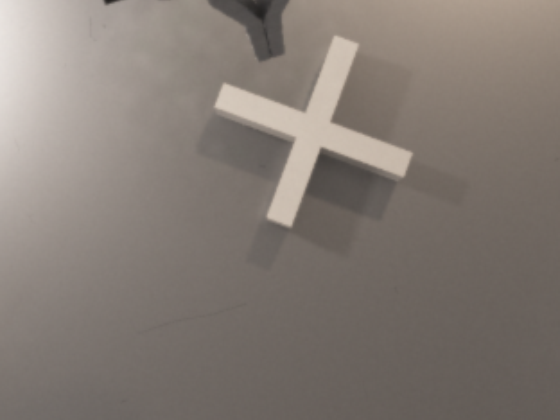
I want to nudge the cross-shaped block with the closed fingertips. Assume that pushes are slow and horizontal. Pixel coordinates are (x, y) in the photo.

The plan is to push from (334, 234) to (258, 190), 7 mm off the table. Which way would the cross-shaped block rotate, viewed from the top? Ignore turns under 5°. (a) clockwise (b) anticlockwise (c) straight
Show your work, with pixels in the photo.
In the photo, it goes mostly left.
The center of mass is at (311, 132).
The push's line passes below the center of mass.
Pushing left, below the center of mass, turns it clockwise.
Answer: a
